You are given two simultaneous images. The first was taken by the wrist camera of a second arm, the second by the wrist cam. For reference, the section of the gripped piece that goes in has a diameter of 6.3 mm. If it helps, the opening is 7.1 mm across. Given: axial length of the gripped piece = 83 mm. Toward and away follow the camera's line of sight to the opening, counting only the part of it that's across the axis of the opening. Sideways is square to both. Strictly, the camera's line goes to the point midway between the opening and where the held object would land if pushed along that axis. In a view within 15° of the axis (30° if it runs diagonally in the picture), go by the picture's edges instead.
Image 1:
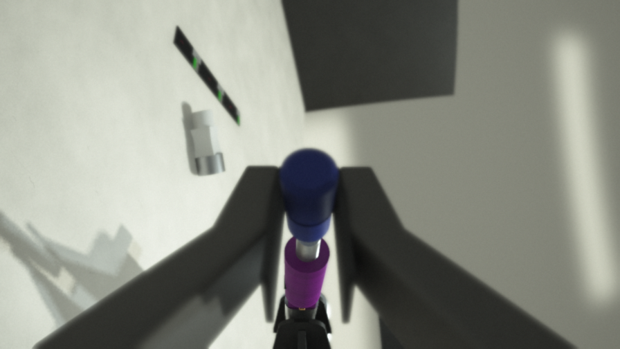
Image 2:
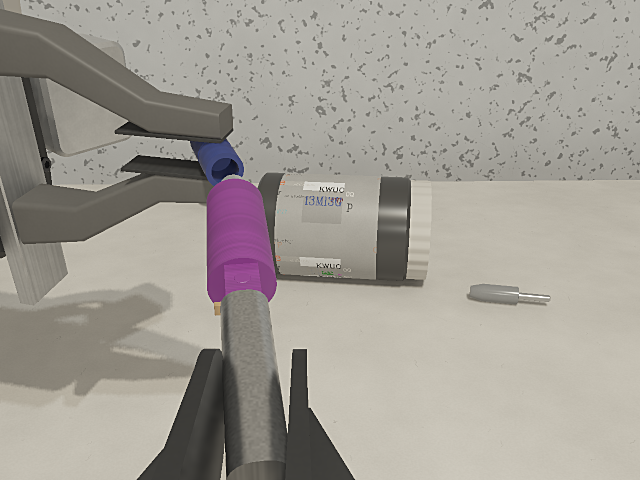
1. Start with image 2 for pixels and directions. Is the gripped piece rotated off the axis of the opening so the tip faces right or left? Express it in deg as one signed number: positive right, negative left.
11

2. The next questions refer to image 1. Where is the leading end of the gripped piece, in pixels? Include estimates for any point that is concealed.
[308, 236]

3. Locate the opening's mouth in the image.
[308, 221]

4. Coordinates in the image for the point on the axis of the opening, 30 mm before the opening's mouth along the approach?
[308, 256]

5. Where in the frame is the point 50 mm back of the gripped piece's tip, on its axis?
[301, 300]

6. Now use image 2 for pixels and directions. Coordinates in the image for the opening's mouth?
[225, 171]

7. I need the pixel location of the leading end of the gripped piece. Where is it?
[233, 185]

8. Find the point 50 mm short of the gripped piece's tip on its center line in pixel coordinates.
[245, 321]

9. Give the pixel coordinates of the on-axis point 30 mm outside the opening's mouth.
[256, 224]

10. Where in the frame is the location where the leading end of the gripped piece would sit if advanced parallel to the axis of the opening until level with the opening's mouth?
[224, 170]

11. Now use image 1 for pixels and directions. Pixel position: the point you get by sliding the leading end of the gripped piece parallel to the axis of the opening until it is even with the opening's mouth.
[309, 222]

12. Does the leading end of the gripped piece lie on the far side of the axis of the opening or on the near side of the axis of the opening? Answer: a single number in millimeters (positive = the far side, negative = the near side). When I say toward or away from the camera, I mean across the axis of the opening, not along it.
0

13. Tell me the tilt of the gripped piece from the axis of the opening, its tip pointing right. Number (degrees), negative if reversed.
3

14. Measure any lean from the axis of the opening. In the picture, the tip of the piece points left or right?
right
